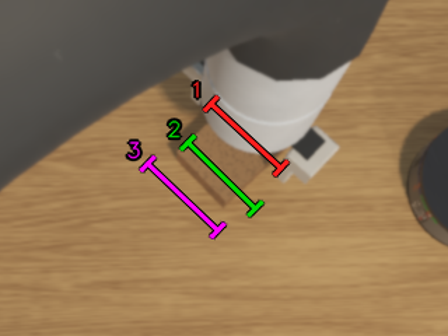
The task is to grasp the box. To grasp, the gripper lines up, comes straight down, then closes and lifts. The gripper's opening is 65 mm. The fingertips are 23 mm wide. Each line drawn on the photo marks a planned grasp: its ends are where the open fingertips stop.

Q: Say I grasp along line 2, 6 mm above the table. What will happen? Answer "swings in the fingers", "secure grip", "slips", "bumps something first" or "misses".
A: secure grip
